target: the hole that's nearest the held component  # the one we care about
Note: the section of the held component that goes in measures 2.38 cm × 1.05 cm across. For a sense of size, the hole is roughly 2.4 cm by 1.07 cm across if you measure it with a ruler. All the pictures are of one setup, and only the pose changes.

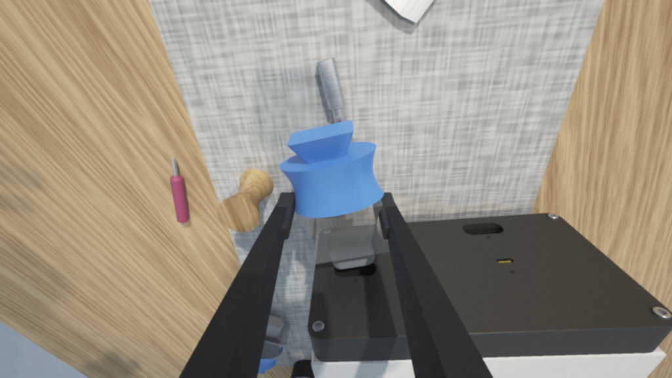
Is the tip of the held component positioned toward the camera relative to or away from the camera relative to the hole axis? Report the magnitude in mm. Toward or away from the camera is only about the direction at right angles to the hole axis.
2.4 mm away
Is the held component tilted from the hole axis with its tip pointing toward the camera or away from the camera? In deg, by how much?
0°
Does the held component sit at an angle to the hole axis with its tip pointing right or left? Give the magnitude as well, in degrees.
6° right
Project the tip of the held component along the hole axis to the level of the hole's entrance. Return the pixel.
(354, 265)
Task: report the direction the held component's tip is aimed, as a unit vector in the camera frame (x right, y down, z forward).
[0.22, 0.85, 0.48]

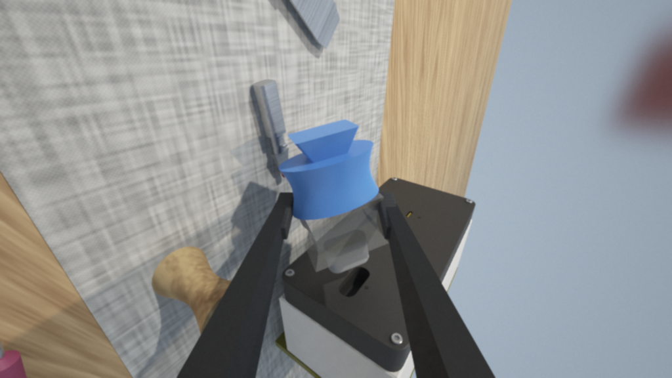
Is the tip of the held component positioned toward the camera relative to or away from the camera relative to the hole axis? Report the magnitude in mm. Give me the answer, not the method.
2.1 mm away
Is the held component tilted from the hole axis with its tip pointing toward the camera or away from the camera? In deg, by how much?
1° toward
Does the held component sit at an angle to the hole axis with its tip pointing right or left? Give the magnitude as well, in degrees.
10° right
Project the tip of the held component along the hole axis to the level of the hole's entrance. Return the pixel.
(348, 277)
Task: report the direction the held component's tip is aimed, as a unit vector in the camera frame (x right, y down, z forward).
[0.17, 0.87, 0.47]

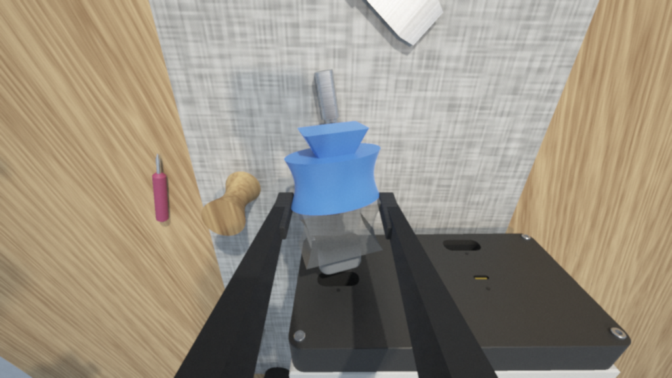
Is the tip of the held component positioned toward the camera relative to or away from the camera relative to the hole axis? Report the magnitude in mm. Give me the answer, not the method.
1.4 mm away
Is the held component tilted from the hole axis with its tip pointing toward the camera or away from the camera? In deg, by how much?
3° toward
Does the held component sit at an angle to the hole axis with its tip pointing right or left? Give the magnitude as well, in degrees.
2° right
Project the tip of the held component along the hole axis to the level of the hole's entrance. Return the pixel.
(340, 276)
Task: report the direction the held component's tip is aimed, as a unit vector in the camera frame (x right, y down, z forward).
[0.05, 0.90, 0.43]

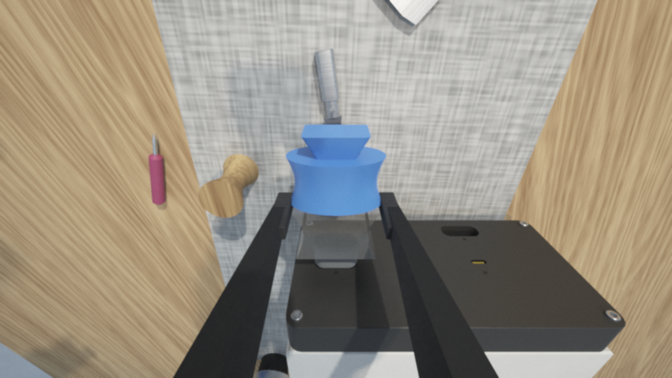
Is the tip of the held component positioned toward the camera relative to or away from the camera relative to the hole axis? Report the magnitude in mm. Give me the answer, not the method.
0.0 mm
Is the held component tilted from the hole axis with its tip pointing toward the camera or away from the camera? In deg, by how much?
0°
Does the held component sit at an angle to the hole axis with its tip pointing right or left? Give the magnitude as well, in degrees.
0°
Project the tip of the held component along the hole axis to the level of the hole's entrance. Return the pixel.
(335, 261)
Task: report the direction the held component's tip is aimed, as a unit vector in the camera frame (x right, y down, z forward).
[0.00, 0.86, 0.51]

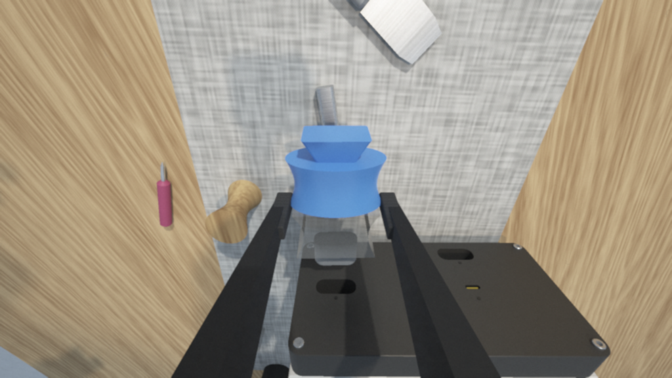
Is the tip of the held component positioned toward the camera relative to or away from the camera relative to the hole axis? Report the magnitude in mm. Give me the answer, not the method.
4.9 mm away
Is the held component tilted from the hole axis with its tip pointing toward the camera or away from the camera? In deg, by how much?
4° away
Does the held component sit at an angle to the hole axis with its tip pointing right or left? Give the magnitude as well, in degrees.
0°
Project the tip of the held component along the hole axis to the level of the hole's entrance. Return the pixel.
(335, 279)
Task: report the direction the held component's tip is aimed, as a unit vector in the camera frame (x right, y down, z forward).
[0.00, 0.83, 0.56]

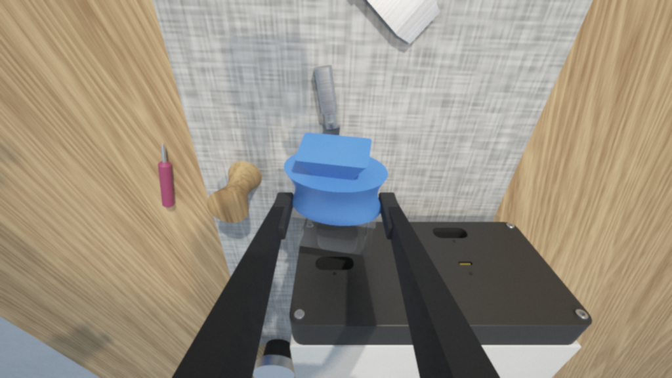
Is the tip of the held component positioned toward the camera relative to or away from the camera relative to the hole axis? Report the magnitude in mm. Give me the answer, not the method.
4.5 mm away
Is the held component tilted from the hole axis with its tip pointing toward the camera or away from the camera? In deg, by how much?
16° away
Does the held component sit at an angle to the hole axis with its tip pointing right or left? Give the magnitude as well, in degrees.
1° right
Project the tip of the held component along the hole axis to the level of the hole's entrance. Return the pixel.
(337, 257)
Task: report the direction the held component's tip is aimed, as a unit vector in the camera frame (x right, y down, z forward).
[0.02, 0.65, 0.76]

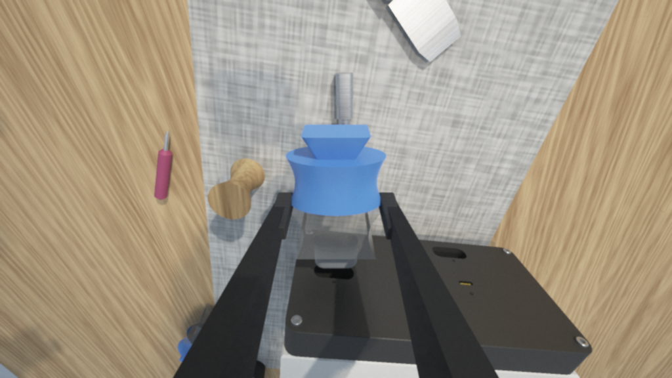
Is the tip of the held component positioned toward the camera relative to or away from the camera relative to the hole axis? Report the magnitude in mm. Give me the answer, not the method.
2.4 mm toward
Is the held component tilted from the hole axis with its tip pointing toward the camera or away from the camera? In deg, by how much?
3° away
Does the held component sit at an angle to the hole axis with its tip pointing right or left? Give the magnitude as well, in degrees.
7° right
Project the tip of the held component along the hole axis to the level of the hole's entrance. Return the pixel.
(333, 274)
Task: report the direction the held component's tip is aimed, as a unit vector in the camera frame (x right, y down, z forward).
[0.00, 0.86, 0.51]
